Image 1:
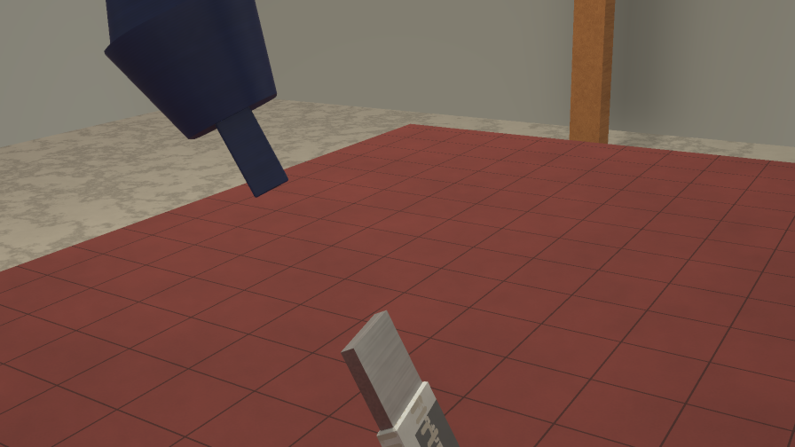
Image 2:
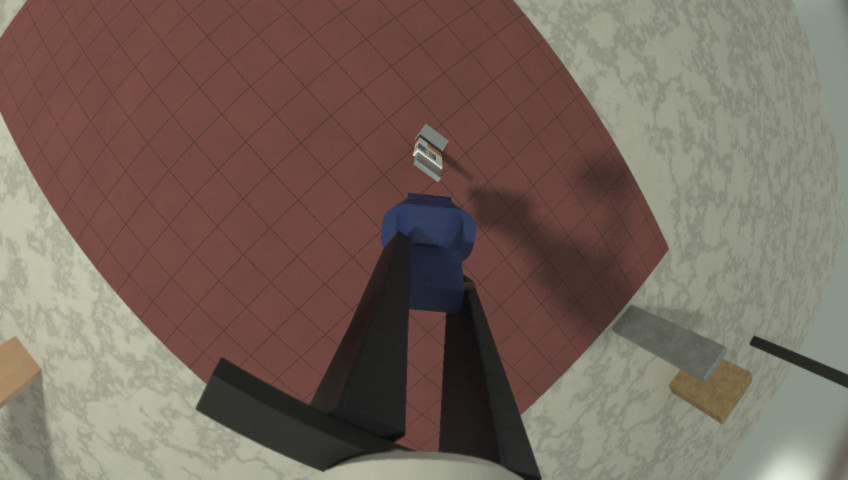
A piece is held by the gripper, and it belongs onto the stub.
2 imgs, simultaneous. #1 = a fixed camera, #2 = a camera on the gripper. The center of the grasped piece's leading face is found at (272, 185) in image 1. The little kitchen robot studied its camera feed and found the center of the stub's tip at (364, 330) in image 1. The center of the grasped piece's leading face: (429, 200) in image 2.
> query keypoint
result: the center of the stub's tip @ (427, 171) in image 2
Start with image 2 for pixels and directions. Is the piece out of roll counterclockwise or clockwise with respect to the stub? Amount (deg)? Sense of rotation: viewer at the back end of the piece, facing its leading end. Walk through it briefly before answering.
Across its leading end, its midline runs from (407, 198) to (450, 203)
Matched to the stub, that would run from (411, 188) to (445, 212)
So it's rolled about 32° counterclockwise
Answer: counterclockwise, 32°
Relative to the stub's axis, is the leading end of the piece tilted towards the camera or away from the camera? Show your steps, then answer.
If it were straight, the piece would be seen about 24° from end-on
It's seen about 26° from end-on
Its back end leans 26 - 24 = 2° away from the camera, so its leading end points towards the camera
Answer: towards
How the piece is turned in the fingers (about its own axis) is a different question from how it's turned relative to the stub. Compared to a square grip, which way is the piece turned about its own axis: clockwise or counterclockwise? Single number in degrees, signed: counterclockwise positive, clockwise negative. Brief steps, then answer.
Across its leading end, its midline runs from (407, 198) to (450, 203)
Square in the fingers, that would run from (411, 188) to (445, 212)
So it's rolled about 31° counterclockwise
Answer: 31
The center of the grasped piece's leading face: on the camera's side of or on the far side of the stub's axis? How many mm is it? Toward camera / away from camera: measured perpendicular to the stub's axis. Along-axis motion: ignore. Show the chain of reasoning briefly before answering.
Image 2: leading end at (429, 200), stub at (427, 171)
Image 1: leading end at (272, 185), stub at (364, 330)
Let g be the gap along the axis, d the offset away from image 2's camera, and s the offset to the right in image 2
s ≈ 2.1 mm
In image 2 it looks 19.5 mm out along the axis: 0.33 g + 0.94 d - 0.01 s = 19.5
In image 1 it looks 43.5 mm out along the axis: 0.97 g - 0.02 d - 0.24 s = 43.5
Solving: g = 45.5 mm, d = 4.8 mm
Answer: far side, 4.8 mm
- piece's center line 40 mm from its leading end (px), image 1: (194, 43)
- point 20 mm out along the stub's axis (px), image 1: (331, 264)
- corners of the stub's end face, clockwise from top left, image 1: (374, 314), (386, 310), (353, 348), (340, 352)
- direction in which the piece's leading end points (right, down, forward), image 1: [0.46, 0.87, 0.16]
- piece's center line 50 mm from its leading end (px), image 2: (428, 240)
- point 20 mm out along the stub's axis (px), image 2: (426, 180)
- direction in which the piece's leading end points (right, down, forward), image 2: [0.03, -0.51, 0.86]
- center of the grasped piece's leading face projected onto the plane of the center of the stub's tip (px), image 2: (429, 177)
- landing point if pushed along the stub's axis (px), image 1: (349, 340)
